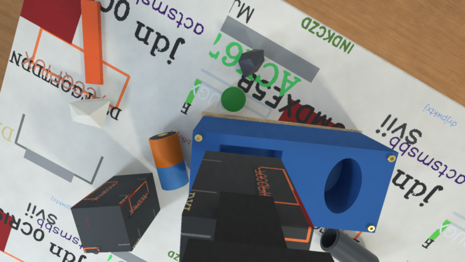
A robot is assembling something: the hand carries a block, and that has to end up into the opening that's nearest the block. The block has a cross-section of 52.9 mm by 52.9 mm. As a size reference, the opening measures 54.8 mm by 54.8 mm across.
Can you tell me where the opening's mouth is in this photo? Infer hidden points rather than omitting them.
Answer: (247, 176)

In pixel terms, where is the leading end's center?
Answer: (239, 188)

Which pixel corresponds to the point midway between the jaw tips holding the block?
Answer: (237, 255)

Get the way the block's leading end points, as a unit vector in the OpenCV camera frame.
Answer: [0.02, -0.25, 0.97]

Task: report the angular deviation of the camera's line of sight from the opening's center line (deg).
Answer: 26°

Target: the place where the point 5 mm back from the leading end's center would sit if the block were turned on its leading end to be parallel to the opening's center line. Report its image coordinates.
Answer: (239, 191)

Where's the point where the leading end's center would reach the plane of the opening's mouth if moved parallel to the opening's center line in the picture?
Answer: (238, 168)

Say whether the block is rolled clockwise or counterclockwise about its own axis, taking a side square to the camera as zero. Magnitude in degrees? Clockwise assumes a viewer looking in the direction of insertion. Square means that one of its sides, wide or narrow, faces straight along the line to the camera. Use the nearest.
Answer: Clockwise, 7°

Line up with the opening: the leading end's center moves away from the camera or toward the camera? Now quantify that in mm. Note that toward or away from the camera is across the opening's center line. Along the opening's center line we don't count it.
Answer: Away, 9 mm

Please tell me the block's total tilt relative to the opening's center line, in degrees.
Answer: 0°
